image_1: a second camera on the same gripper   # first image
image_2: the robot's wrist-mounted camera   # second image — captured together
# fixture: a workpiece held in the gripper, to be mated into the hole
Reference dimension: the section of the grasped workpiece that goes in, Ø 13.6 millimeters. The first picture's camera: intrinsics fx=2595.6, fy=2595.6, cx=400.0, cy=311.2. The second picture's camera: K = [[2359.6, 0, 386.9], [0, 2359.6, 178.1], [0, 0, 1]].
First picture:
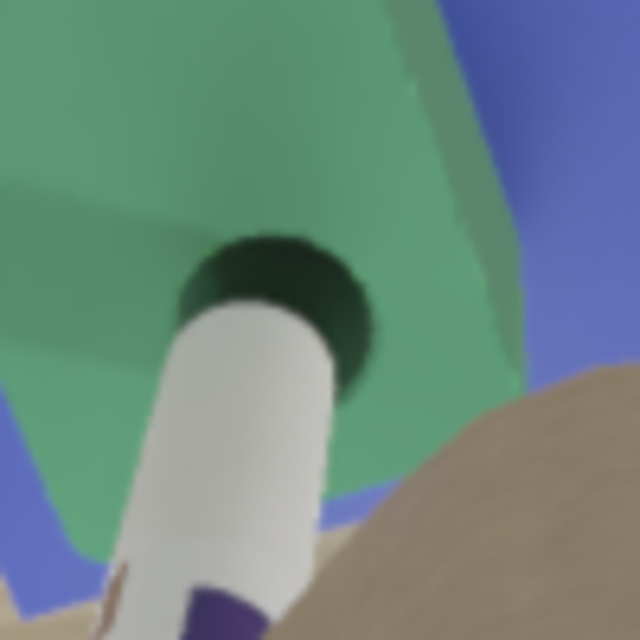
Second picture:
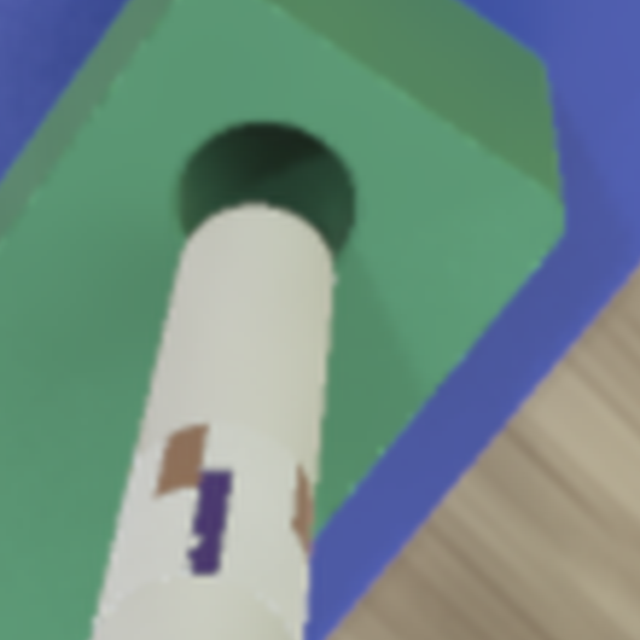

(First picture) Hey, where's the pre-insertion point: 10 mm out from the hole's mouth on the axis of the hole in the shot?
[264, 378]
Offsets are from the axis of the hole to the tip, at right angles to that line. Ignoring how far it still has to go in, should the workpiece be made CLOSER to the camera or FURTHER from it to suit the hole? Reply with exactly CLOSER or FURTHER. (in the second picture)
CLOSER
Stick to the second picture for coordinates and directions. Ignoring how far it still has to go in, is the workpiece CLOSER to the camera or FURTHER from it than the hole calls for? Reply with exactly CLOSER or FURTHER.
FURTHER
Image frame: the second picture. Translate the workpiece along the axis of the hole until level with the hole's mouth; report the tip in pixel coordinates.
[265, 221]
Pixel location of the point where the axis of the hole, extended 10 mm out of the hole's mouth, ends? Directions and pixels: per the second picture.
[258, 252]
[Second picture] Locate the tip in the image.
[257, 272]
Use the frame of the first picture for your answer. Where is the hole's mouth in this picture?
[273, 329]
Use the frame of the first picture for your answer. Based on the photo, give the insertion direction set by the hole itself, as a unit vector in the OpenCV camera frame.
[0.02, -0.38, 0.92]
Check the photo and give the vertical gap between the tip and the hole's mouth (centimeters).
1.1
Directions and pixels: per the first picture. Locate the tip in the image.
[250, 376]
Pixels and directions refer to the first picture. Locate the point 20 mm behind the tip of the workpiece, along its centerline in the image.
[228, 489]
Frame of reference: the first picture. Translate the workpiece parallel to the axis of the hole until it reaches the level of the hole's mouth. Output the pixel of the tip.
[260, 321]
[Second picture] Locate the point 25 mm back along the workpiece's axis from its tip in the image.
[235, 406]
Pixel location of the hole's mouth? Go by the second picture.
[265, 208]
